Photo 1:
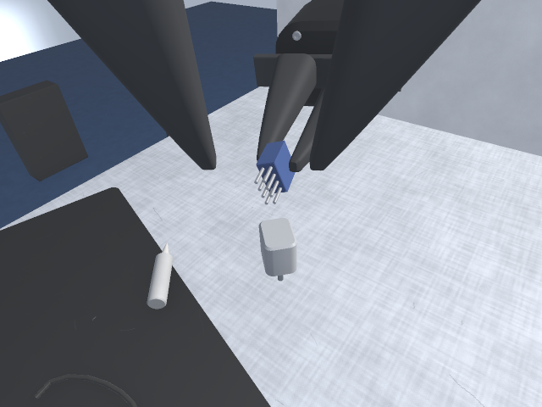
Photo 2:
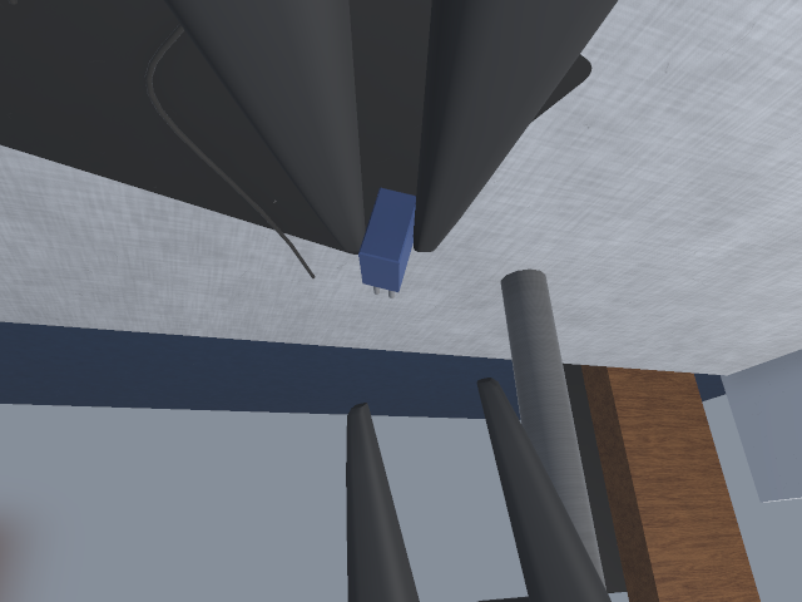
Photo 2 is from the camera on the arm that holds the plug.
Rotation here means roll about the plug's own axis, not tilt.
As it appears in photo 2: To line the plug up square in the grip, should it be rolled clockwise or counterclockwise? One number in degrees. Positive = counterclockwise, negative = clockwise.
15
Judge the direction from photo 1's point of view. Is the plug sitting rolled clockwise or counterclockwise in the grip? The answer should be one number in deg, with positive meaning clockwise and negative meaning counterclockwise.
-15
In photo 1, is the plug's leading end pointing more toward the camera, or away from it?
Toward
